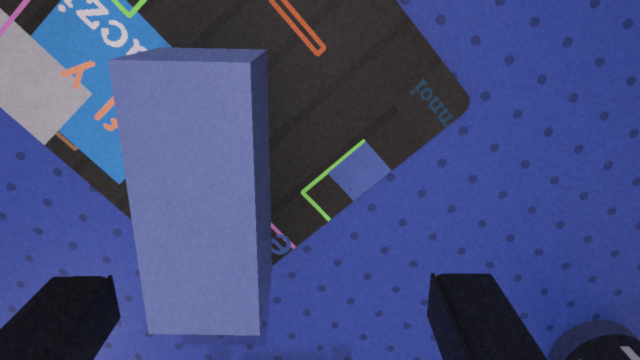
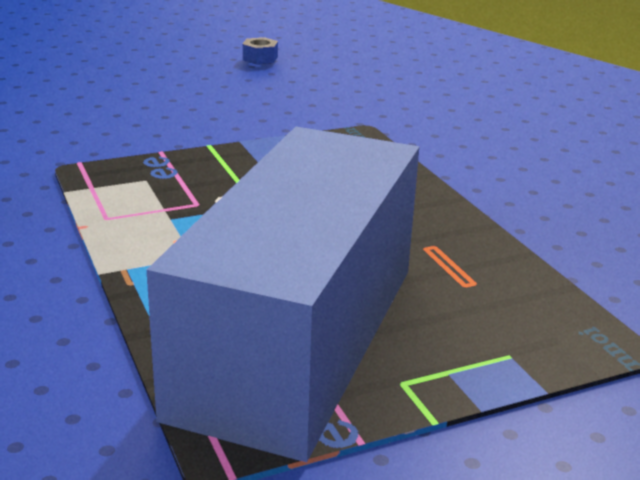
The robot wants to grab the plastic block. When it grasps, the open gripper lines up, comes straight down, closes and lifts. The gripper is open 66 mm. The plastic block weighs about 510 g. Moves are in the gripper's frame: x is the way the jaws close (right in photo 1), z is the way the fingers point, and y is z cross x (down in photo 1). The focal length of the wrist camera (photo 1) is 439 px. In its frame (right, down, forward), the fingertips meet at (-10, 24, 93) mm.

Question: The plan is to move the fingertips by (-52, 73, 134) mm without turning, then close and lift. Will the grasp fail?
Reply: No.
